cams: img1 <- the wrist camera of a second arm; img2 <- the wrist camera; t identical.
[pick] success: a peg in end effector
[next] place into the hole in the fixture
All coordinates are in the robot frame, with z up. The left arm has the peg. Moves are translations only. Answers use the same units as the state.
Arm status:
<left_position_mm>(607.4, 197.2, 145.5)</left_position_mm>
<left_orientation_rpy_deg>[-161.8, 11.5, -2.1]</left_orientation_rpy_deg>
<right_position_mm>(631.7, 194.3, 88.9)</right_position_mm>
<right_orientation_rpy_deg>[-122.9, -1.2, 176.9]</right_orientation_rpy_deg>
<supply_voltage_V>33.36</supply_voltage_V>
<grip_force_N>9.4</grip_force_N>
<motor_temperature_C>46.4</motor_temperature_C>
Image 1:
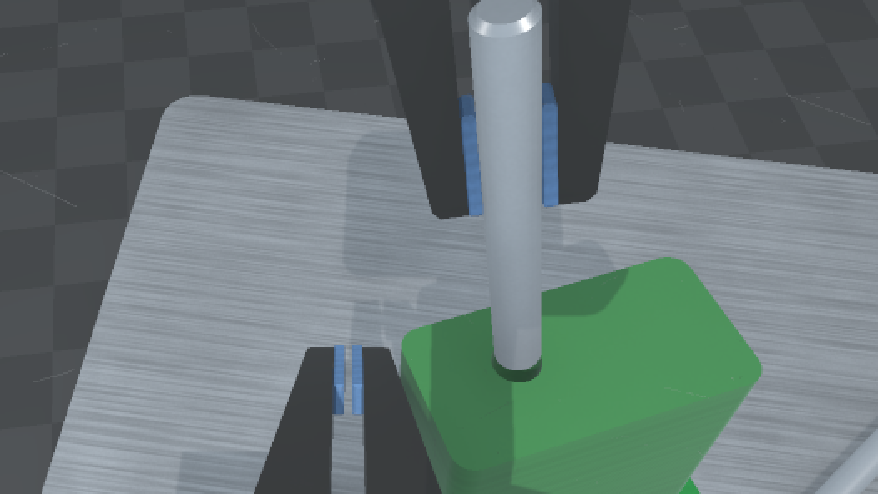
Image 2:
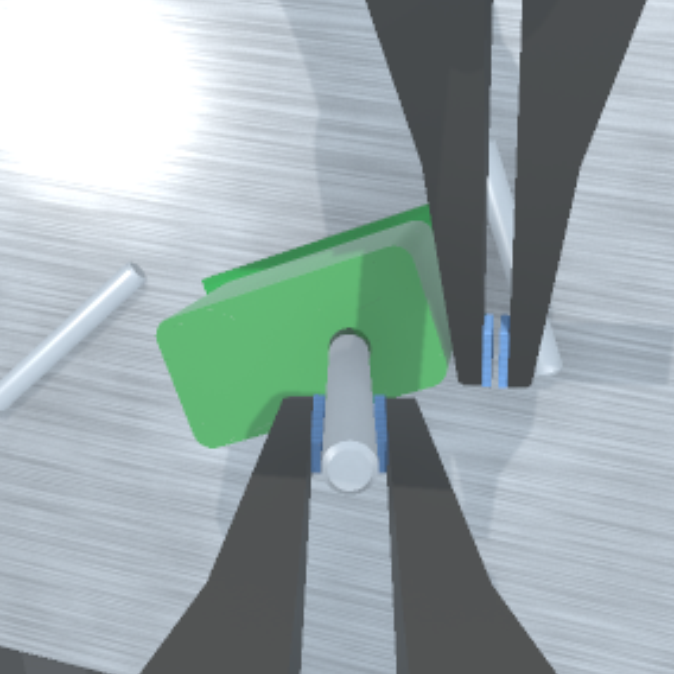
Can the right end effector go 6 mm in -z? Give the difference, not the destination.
(0.0, 0.0, -6.0)
